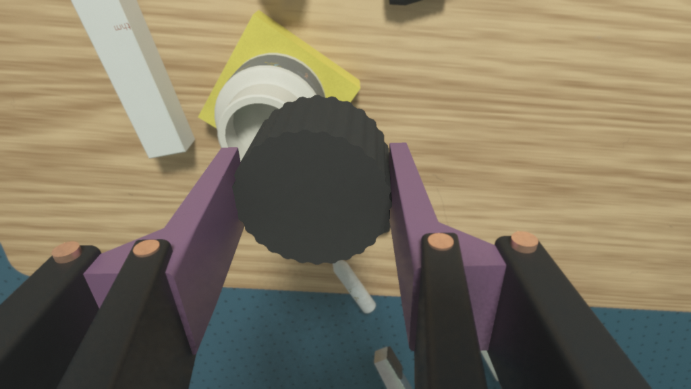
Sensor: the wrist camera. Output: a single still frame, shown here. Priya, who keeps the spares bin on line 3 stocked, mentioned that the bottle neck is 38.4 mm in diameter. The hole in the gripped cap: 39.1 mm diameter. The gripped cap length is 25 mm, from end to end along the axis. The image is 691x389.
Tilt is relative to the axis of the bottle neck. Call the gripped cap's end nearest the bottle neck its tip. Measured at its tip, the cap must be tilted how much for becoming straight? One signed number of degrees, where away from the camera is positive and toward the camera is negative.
+2°
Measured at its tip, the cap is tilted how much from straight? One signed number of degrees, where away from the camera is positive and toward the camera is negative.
-2°
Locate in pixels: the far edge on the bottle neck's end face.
[253, 174]
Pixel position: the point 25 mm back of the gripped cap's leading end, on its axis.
[311, 203]
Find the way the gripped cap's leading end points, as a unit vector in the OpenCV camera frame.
[0.06, -0.54, 0.84]
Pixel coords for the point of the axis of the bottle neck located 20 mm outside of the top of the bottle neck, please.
[253, 159]
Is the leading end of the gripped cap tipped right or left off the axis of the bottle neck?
right
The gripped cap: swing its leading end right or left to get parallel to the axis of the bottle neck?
left
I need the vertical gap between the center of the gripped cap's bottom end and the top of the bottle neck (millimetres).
43.0 mm
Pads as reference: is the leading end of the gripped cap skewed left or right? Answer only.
right
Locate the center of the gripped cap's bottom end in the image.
[321, 160]
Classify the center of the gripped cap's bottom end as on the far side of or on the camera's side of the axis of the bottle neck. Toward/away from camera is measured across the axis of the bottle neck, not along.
camera's side
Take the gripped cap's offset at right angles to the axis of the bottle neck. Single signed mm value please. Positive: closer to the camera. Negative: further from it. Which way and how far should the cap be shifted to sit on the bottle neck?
-19.5
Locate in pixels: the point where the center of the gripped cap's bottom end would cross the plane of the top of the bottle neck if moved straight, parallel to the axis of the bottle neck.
[327, 113]
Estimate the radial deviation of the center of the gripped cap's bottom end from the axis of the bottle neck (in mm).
30.2 mm
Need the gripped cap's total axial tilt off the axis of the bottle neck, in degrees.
3°
